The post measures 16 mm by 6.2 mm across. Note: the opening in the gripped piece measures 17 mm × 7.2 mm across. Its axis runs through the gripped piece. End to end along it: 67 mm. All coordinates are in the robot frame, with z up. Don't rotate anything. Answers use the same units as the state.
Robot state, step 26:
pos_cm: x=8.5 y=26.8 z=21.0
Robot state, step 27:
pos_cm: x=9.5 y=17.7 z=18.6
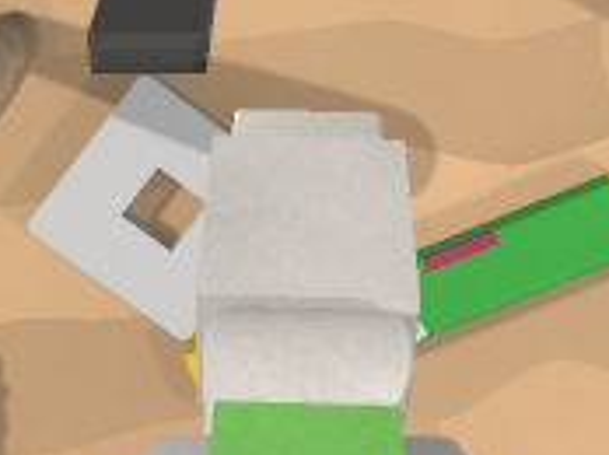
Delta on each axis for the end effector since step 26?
x=1.0 y=-9.1 z=-2.4
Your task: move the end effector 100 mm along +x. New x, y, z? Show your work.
Now at x=9.5 y=17.7 z=18.6
Move by x=10.0 y=0.0 z=0.0
x: 9.5 + 10.0 = 19.5
y: 17.7 + 0.0 = 17.7
z: 18.6 + 0.0 = 18.6
=> x=19.5 y=17.7 z=18.6
